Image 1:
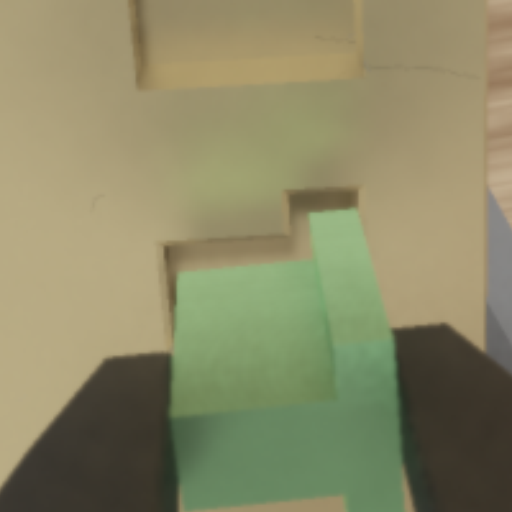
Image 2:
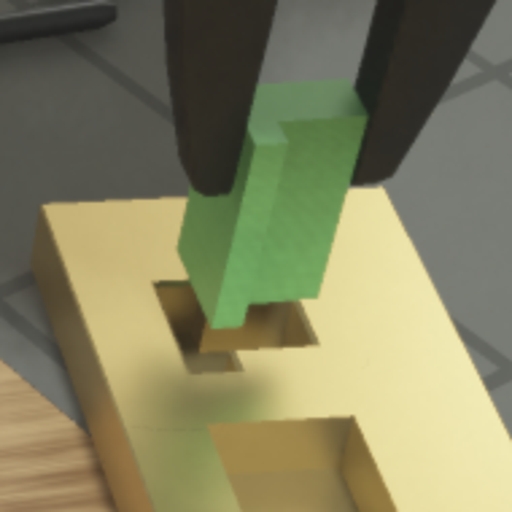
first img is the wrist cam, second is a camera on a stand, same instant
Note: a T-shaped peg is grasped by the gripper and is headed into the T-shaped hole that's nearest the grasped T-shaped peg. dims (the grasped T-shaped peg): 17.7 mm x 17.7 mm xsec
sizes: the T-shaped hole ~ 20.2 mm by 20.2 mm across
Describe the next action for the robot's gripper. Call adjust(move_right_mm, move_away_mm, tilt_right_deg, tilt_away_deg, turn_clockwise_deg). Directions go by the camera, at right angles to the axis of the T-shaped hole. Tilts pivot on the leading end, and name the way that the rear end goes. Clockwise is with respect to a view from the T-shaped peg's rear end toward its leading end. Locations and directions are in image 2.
adjust(-0.4, 2.5, -1, 2, 2)
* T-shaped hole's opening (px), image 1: (265,291)
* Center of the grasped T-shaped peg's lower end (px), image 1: (273,304)
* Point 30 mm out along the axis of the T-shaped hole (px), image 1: (276,421)
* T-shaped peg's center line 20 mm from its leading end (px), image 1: (282,387)
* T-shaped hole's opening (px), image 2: (239,323)
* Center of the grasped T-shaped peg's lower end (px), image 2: (251,284)
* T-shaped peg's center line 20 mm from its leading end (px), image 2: (278,175)
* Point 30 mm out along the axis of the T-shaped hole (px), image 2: (277,159)
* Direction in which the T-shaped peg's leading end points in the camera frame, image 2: [-0.05, 0.69, 0.73]
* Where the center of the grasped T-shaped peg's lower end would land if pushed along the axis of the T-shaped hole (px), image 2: (239,334)
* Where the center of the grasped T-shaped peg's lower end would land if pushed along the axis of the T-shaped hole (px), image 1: (270,268)
